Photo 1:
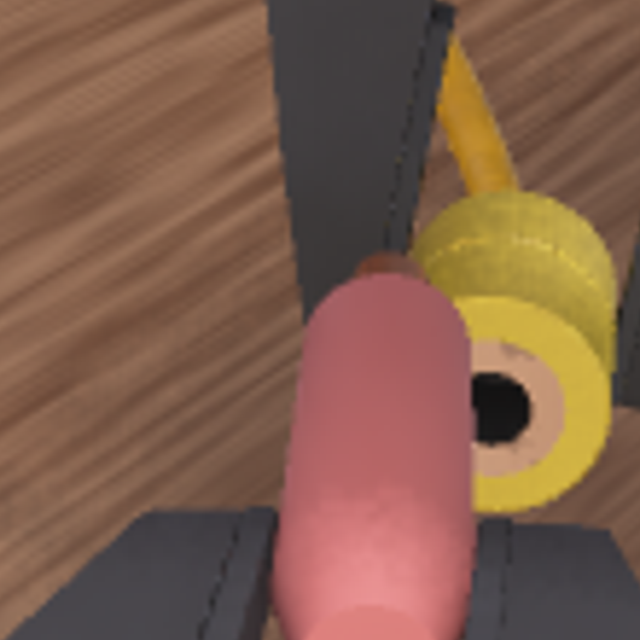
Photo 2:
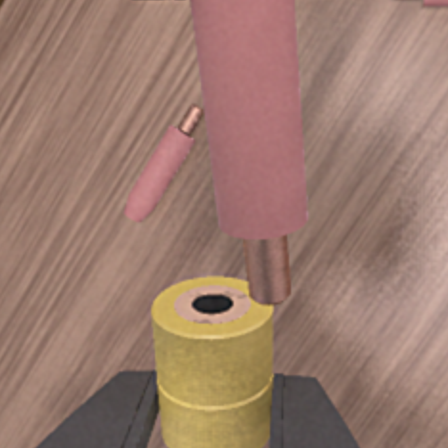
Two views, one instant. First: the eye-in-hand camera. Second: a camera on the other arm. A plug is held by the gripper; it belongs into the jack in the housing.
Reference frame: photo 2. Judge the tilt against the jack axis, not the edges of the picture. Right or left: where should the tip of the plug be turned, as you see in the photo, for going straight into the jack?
left
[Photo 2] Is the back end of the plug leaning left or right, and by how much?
Left, 5°
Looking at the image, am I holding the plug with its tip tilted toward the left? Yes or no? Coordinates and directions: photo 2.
No
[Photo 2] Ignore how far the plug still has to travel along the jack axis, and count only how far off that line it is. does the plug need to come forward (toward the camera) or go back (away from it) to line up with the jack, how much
back, 12 mm
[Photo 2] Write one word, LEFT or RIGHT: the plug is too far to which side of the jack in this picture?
RIGHT
